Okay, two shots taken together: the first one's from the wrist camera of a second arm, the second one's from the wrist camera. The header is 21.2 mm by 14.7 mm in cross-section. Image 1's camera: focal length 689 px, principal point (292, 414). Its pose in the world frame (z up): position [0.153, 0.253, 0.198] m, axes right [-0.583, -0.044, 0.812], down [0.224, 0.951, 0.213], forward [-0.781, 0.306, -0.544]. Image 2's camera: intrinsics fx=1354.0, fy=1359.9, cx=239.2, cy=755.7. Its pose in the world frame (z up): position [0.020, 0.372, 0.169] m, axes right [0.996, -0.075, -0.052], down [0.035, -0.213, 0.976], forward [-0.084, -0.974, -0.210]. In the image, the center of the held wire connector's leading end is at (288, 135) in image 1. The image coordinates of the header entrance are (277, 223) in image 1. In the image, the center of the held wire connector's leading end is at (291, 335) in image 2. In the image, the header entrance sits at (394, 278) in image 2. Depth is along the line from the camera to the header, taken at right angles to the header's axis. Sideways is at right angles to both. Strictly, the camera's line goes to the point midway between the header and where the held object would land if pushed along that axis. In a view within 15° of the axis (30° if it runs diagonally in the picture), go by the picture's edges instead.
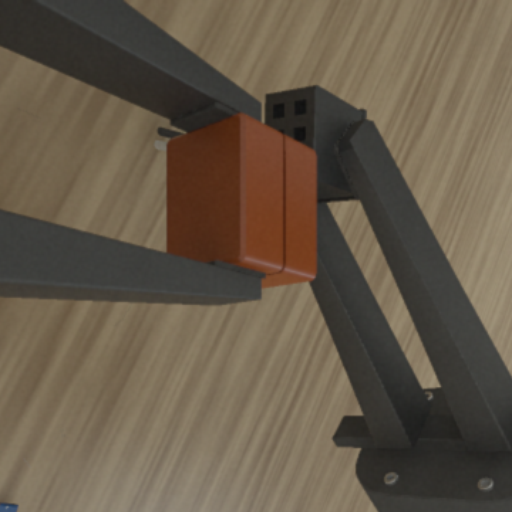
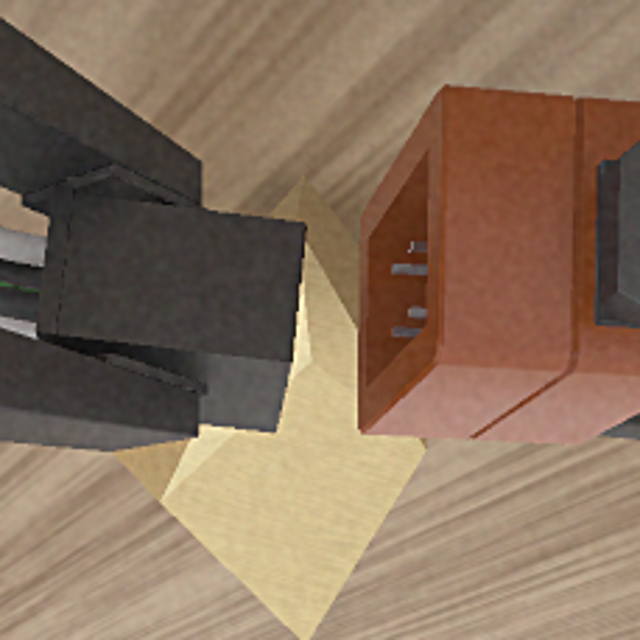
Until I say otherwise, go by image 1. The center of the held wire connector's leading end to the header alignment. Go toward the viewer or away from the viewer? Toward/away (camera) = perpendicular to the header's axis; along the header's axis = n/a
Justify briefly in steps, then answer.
Image 1: leading end at (288, 135), header at (277, 223)
Image 2: leading end at (291, 335), header at (394, 278)
Let g be the gap along the axis, d the offset away from image 1's camera, and s the offset downward in image 1
s ≈ -18.9 mm
In image 1 it looks -3.8 mm out along the axis: 0.67 g - 0.74 d - 0.06 s = -3.8
In image 2 it looks 10.4 mm out along the axis: 0.97 g + 0.18 d - 0.16 s = 10.4
Solving: g = 5.5 mm, d = 11.6 mm
So: Toward
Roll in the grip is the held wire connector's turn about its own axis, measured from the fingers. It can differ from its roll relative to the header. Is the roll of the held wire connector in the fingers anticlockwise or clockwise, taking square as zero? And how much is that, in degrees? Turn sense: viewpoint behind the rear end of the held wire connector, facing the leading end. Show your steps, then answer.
Across its leading end, its midline runs from (287, 181) to (289, 89)
Square in the fingers, that would run from (291, 181) to (285, 90)
So it's rolled about 6° anticlockwise
So: 6° anticlockwise
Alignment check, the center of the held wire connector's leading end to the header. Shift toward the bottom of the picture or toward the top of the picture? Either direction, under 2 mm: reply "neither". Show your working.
Leading end at (288, 135), header at (277, 223)
Gap along the axis ≈ 5.5 mm
Pushed straight in, it lands at (273, 128)
Its miss has a component of 86.0 px toward the top of the picture
Scale that way ≈ 4.56 px/mm
Offset = 86.0 / 4.56 = 18.9 mm
So: Down
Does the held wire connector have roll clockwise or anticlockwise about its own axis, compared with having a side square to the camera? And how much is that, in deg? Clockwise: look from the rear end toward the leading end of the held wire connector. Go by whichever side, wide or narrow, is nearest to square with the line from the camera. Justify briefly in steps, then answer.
Across its leading end, its midline runs from (287, 181) to (289, 89)
Square to the camera, that would run from (272, 179) to (305, 90)
So it's rolled about 25° clockwise
So: 25° clockwise
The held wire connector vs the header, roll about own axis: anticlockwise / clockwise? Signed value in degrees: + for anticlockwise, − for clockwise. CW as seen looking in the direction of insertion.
+6
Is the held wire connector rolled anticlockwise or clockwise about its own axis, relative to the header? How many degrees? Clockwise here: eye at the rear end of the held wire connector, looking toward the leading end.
6° anticlockwise
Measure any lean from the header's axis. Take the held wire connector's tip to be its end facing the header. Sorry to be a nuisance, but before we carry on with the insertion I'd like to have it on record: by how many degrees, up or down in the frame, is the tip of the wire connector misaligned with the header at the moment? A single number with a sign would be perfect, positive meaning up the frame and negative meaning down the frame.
-3°
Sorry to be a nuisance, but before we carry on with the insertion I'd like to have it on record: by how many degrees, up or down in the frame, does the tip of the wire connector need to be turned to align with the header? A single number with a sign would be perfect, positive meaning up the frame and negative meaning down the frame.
+3°
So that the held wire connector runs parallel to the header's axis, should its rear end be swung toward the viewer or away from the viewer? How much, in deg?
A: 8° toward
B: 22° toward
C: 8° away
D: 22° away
A
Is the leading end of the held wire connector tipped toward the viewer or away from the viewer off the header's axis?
Toward
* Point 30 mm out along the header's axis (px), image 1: (349, 249)
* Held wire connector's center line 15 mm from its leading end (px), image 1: (320, 149)
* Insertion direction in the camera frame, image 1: [-0.61, -0.01, -0.79]
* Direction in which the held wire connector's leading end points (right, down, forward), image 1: [-0.53, 0.10, -0.84]
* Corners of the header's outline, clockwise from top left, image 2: (429, 146), (426, 325), (365, 389), (368, 238)
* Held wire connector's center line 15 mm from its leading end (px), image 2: (151, 318)
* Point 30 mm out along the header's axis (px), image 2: (62, 256)
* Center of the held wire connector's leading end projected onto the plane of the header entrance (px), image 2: (341, 338)
